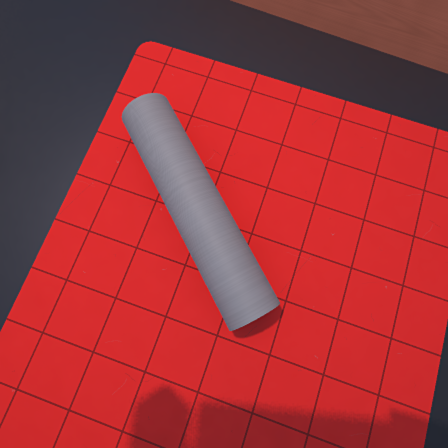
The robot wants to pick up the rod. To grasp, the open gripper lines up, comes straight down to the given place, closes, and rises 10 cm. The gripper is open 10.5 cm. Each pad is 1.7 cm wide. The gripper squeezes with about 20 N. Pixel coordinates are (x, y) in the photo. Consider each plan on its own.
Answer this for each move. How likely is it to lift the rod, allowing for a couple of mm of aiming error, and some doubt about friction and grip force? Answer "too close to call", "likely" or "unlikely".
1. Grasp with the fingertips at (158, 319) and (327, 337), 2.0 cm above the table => unlikely
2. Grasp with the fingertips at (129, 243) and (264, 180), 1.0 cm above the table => likely
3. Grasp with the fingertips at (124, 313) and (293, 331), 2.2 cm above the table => unlikely
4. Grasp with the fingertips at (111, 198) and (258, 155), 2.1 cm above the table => too close to call
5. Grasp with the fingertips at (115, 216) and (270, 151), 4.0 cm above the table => unlikely
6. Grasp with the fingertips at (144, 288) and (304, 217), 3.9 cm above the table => unlikely
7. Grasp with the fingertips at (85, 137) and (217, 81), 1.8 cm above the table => likely
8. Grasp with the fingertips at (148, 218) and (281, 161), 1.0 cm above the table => likely
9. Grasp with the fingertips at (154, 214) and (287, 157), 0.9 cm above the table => likely
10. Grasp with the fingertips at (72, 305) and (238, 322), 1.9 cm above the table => unlikely
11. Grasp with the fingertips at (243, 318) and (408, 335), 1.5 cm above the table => unlikely
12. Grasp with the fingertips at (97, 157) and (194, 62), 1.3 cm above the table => unlikely
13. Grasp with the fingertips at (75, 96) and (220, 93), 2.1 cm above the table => unlikely
